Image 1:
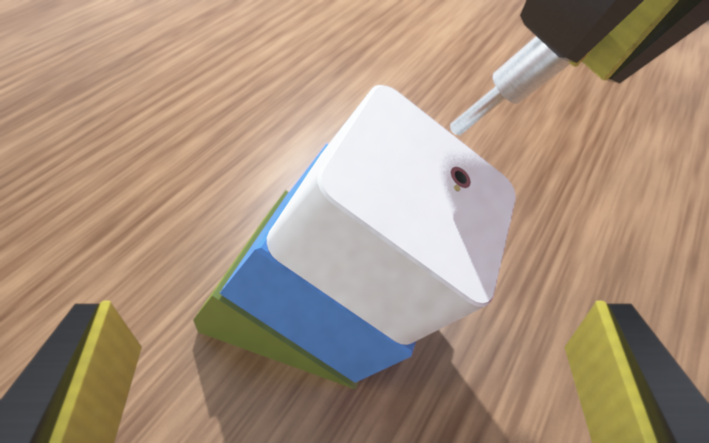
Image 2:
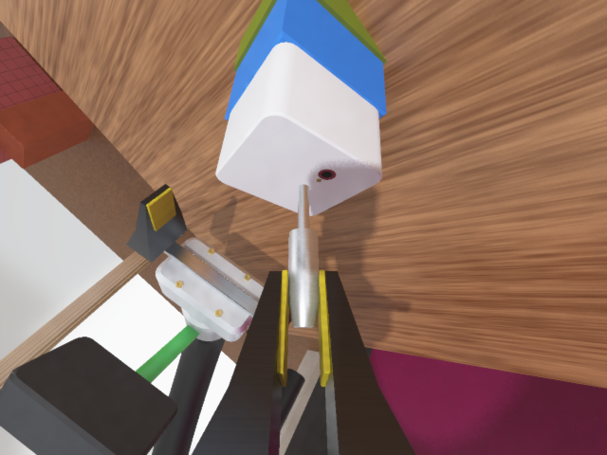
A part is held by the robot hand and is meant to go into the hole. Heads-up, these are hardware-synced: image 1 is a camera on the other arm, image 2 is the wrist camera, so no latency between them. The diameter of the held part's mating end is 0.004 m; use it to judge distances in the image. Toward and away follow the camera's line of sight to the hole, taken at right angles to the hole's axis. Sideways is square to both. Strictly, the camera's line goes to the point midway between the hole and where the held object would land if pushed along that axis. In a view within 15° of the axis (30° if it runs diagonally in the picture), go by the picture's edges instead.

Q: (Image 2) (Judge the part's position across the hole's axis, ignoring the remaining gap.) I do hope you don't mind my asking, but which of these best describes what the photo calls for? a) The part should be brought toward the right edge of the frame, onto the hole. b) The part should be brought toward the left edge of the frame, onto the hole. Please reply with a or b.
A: a
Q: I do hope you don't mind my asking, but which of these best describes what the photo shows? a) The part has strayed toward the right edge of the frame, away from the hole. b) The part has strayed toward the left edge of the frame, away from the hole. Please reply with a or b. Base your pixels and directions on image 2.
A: b
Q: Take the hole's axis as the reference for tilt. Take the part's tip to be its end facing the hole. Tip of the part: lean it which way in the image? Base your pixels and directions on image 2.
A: Right
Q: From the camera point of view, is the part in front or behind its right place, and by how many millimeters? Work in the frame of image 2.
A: In front, 7.1 mm
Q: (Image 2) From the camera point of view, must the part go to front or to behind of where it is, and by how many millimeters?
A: To behind, 7.1 mm
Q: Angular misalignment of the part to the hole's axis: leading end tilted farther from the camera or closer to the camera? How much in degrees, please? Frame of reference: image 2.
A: 1.7 degrees closer
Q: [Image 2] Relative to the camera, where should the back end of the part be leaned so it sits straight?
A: Toward the camera
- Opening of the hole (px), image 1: (460, 177)
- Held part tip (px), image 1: (454, 129)
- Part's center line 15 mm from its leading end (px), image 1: (497, 95)
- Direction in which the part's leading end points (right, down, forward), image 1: [-0.55, 0.43, 0.72]
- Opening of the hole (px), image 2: (326, 174)
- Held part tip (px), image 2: (303, 186)
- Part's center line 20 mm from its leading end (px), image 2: (303, 239)
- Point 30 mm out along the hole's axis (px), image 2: (323, 246)
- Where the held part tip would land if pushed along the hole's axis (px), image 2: (305, 162)
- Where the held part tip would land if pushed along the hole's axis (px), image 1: (430, 152)
